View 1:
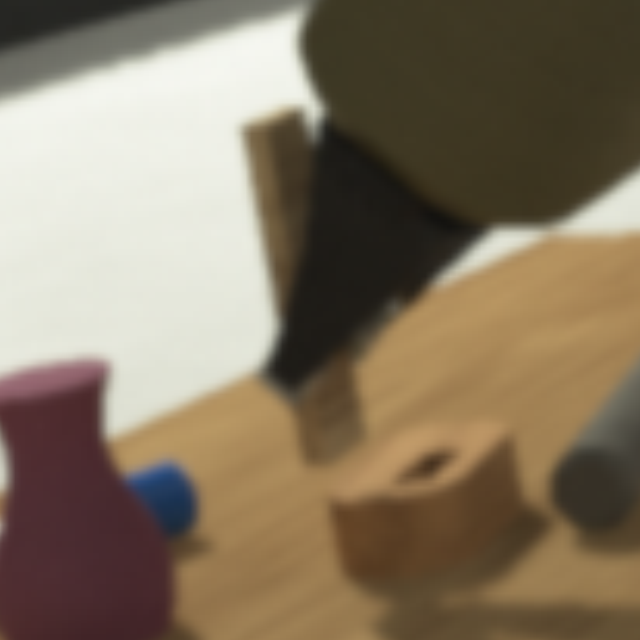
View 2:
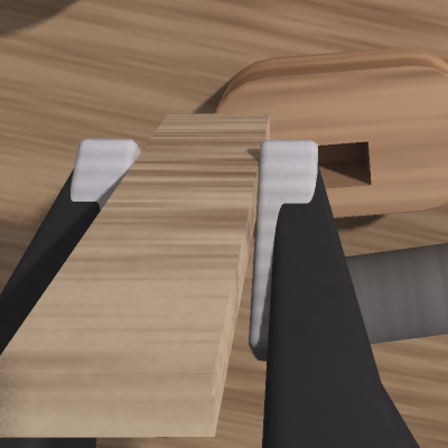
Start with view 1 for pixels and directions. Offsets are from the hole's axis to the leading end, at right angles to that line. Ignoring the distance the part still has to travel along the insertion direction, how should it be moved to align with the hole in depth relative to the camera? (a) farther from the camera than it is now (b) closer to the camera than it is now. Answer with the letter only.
a
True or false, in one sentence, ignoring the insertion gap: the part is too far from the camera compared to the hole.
False, it is not too far from the camera.
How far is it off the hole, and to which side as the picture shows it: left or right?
15.5 mm to the left
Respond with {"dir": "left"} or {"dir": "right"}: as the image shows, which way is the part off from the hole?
{"dir": "left"}
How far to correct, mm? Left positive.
-15.5 mm
